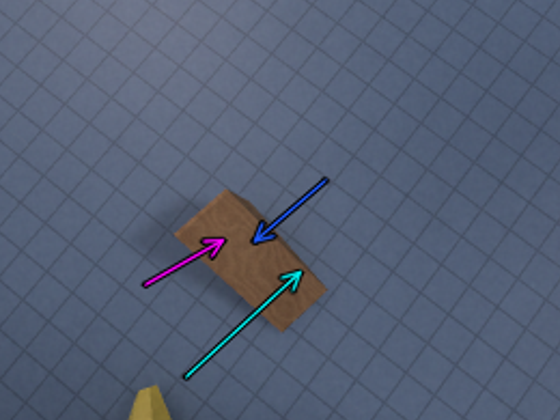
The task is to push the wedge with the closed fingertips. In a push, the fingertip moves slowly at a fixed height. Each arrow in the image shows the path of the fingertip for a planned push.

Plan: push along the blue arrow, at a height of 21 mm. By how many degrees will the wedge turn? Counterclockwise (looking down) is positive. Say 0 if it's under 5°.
0
